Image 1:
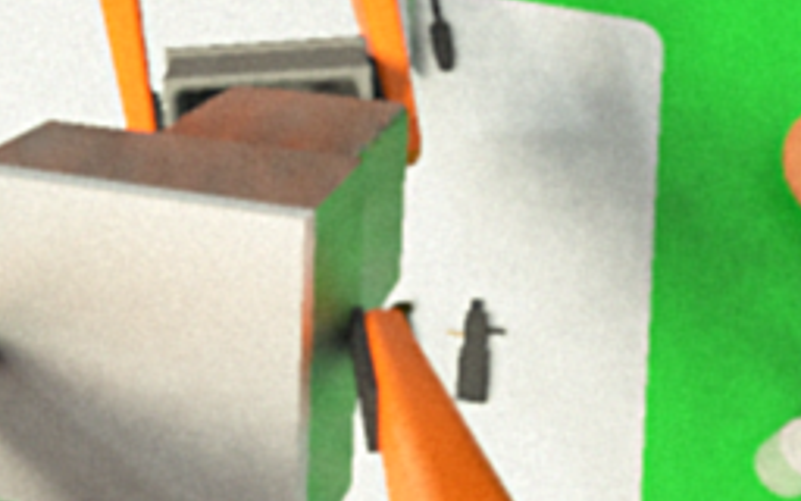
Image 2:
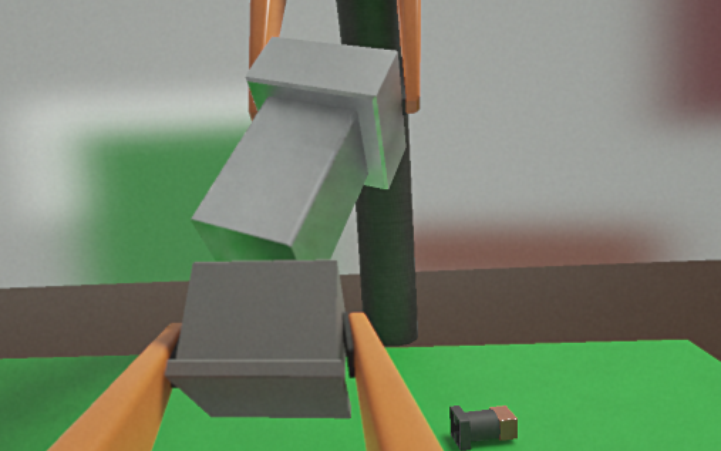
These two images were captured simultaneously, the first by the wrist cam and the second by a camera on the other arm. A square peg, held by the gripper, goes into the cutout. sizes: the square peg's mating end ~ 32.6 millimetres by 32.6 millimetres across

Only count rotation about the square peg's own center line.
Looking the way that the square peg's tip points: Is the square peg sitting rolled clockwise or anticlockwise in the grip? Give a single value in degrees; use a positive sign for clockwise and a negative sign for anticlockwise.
3
